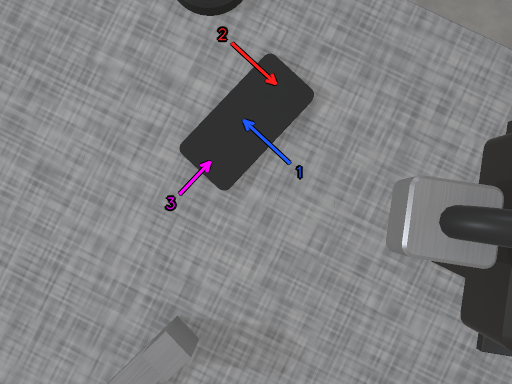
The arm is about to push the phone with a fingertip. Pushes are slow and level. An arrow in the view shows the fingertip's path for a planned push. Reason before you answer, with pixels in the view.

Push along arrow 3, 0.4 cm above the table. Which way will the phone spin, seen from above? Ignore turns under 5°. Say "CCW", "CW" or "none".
Center of mass: (247, 122)
Path: (180, 193) to (209, 162)
Looking along the push, its line passes 0.1 cm right of the center of mass.
That leaves almost no lever to turn it.
Answer: none
